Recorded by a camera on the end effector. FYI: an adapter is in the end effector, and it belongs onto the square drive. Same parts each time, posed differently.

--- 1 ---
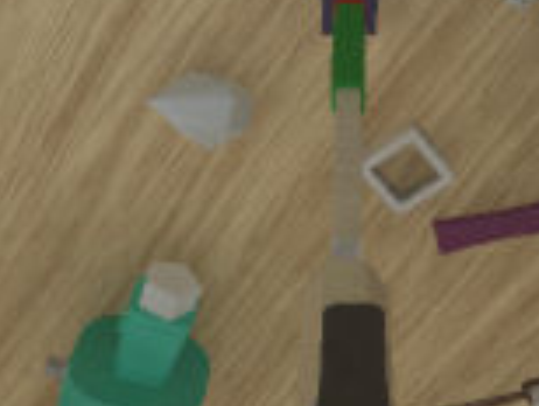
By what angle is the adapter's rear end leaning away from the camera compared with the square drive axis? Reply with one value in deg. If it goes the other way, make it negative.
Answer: 0
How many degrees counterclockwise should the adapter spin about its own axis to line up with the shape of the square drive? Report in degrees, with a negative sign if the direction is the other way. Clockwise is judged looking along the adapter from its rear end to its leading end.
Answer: 0
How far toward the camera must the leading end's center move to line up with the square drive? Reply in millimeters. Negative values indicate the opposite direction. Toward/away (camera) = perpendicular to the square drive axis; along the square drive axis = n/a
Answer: 0.0
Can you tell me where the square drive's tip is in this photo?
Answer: (346, 255)
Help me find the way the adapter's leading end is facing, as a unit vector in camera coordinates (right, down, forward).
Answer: [0.00, -0.46, 0.89]

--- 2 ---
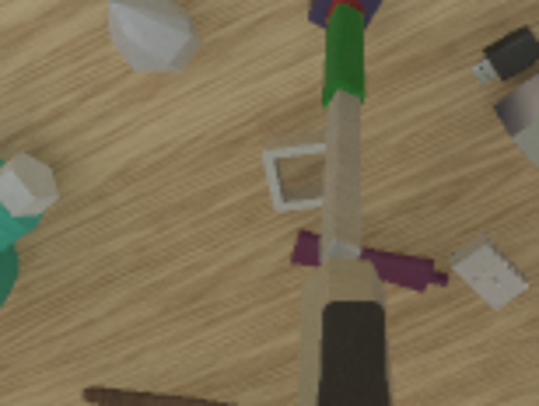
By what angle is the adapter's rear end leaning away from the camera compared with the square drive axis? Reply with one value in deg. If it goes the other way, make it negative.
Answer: 1
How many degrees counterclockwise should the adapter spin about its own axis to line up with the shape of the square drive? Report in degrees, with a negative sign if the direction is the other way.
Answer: -19
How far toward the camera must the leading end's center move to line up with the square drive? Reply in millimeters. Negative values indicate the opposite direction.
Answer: -1.2
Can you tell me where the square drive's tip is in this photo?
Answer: (340, 257)
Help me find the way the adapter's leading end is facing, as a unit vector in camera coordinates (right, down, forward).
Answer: [-0.02, -0.47, 0.88]

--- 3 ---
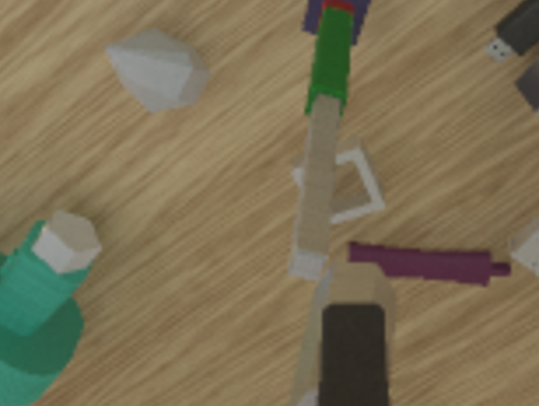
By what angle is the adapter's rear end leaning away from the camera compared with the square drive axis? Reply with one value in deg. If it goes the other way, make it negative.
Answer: -1
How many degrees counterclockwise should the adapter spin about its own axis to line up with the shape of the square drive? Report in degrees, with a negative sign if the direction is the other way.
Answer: -17
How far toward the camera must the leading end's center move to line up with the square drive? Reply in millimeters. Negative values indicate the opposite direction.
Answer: 2.3
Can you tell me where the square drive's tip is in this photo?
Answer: (307, 267)
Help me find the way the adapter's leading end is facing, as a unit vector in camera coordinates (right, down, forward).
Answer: [0.10, -0.43, 0.90]

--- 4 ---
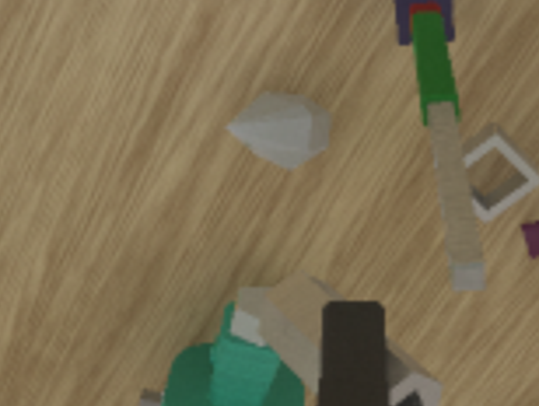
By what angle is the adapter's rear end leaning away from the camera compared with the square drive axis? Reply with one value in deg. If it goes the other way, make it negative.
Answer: -2
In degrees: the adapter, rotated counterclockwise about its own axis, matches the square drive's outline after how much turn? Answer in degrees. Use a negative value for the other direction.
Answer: -13
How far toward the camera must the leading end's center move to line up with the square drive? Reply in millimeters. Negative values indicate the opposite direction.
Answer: 0.3
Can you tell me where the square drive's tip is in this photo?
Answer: (468, 279)
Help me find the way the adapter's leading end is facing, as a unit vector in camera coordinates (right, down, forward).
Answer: [-0.56, -0.34, 0.76]

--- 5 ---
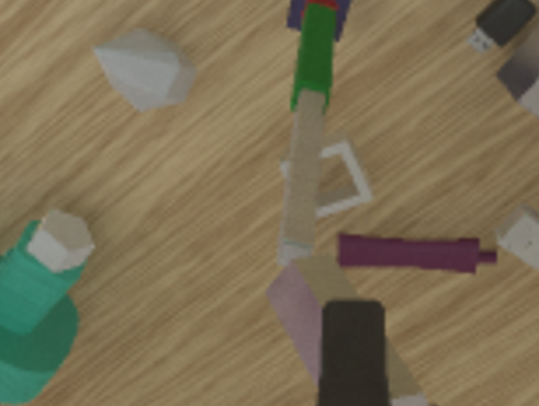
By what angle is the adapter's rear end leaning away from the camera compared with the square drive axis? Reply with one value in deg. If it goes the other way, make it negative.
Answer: 5
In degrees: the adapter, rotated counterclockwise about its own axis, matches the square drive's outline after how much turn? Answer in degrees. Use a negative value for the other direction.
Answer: -3
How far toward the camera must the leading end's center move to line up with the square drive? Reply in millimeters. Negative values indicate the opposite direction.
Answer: -2.9
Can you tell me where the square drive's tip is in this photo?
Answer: (294, 257)
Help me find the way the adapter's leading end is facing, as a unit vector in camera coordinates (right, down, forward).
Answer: [-0.43, -0.52, 0.74]

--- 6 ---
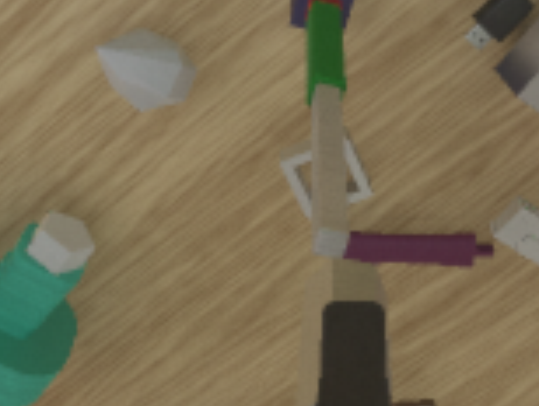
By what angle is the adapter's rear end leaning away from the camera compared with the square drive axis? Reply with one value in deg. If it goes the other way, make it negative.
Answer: 0
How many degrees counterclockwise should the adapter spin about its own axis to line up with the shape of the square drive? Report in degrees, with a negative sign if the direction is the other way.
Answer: -4
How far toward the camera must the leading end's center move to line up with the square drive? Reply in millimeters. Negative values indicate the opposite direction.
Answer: 0.9
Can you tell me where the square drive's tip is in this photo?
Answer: (330, 246)
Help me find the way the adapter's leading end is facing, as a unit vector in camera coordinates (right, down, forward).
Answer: [0.00, -0.46, 0.89]

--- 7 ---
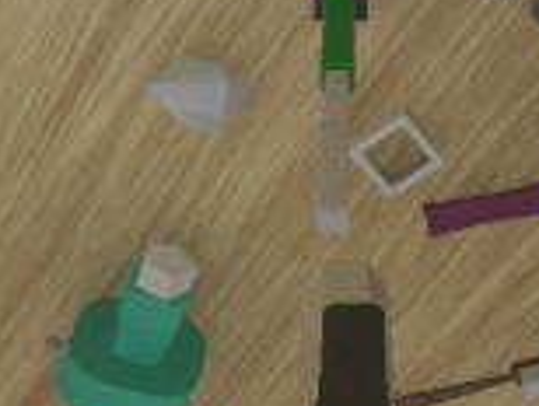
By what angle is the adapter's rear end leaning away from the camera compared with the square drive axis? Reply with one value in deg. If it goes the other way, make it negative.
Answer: 0
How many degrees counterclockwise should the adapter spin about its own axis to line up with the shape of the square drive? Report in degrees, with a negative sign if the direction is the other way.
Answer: 0
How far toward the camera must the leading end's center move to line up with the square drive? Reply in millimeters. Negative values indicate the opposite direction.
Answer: 0.3
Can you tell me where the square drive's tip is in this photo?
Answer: (332, 222)
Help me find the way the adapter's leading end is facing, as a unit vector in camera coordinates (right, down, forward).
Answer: [0.00, -0.46, 0.89]

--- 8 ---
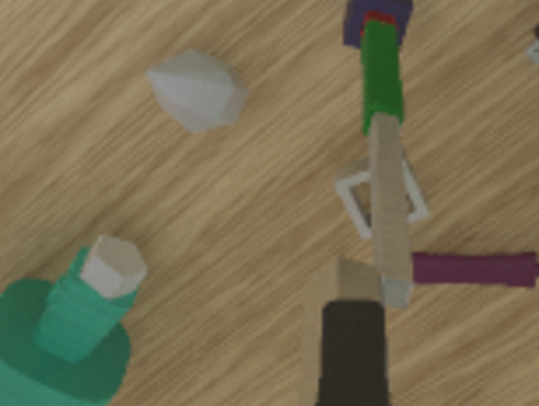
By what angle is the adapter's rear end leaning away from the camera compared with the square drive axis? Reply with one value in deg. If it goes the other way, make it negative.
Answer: 0
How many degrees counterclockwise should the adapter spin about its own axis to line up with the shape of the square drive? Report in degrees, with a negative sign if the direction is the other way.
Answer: 5
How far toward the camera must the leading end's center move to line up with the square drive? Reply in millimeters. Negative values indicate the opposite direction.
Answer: -1.9
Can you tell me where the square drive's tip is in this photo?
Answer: (394, 295)
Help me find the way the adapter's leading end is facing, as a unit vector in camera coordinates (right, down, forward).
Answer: [0.00, -0.46, 0.89]
